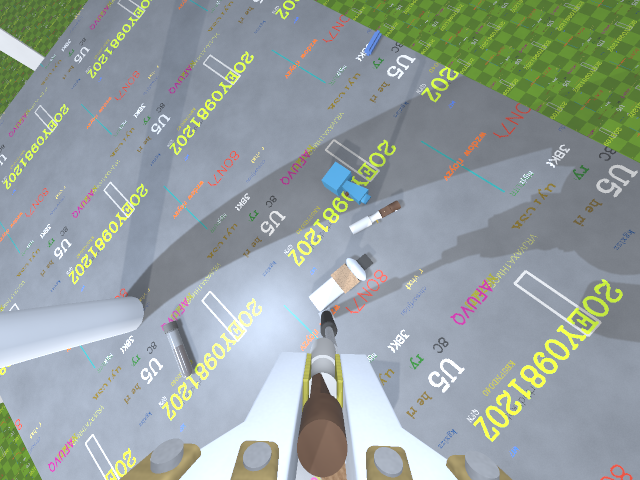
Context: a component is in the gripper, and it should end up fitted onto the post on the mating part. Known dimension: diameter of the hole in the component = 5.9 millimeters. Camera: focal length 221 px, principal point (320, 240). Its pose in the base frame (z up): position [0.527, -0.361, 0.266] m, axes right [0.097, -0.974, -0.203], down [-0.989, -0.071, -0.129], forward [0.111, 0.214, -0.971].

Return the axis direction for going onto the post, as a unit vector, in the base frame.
[-0.12, 0.18, -0.98]
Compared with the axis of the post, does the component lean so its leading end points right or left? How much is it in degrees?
0.3° right
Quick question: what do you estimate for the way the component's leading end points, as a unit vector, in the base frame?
[-0.05, 0.18, -0.98]
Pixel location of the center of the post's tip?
(332, 350)
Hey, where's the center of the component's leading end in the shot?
(323, 350)
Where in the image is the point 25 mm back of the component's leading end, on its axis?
(322, 374)
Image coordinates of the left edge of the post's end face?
(326, 350)
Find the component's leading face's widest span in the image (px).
26
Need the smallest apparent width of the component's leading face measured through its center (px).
24
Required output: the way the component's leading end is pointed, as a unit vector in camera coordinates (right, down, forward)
[0.02, 0.17, 0.99]
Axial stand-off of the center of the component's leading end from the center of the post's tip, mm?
Hard to tell when looking along the axis: probably 0 to 11 mm. A look from the side would settle it.
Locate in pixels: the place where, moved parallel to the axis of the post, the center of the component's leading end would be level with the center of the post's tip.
(323, 349)
